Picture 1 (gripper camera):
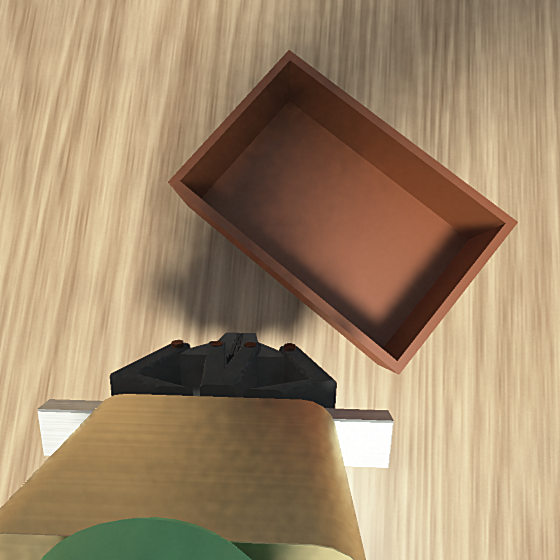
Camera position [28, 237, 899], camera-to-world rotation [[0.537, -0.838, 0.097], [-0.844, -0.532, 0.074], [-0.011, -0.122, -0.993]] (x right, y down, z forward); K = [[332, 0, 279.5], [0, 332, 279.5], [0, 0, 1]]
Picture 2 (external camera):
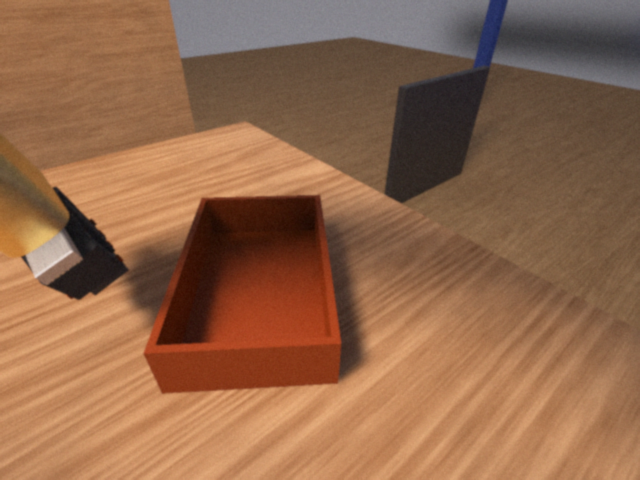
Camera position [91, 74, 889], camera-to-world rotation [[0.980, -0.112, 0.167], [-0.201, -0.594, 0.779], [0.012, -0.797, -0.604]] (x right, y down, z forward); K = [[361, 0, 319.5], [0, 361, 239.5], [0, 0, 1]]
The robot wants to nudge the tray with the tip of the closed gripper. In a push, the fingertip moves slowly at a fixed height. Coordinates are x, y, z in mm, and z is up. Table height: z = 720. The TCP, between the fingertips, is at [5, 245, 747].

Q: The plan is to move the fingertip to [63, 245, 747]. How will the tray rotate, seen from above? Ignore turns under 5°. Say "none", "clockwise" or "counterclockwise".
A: none

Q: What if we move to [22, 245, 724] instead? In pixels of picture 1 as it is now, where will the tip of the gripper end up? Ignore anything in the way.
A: [263, 323]
